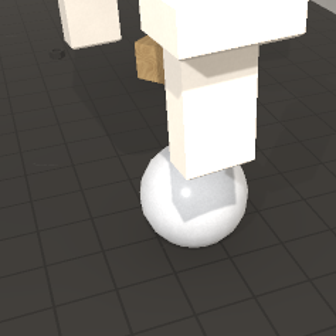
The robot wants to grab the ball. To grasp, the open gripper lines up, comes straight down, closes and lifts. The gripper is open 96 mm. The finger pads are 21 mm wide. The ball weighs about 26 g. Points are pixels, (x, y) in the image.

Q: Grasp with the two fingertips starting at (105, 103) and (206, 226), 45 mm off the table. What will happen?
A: The fingers miss it, and close on air.
